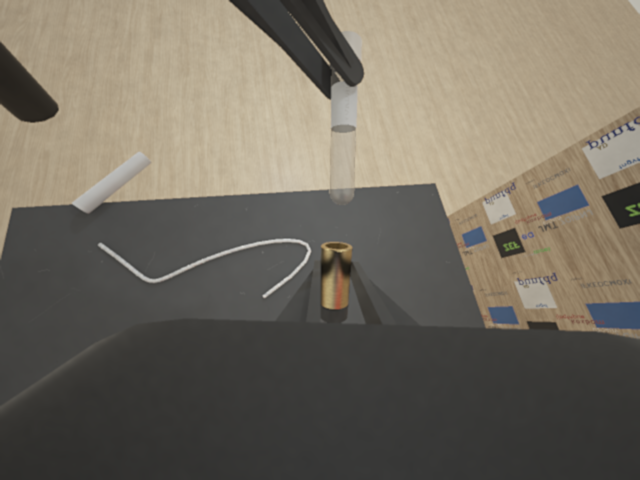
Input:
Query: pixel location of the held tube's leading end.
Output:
(341, 204)

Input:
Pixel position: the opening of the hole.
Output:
(336, 245)

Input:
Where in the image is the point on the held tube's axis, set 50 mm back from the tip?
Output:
(344, 106)

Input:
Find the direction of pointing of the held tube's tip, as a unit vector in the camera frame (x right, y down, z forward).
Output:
[-0.01, 0.99, 0.15]

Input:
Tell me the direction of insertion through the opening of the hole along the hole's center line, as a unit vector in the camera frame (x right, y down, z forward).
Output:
[-0.03, 0.97, 0.25]

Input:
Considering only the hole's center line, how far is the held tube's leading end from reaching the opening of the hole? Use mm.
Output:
24 mm

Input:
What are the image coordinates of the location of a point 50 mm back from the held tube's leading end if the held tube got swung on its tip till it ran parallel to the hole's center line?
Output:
(347, 101)

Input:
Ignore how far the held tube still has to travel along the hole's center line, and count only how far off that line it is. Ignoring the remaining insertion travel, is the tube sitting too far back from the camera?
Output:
No.

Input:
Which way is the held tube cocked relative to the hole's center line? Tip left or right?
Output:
Right

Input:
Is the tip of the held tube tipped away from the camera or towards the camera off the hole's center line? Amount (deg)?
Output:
Towards, 6°

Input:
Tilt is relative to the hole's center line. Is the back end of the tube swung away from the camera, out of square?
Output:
Yes
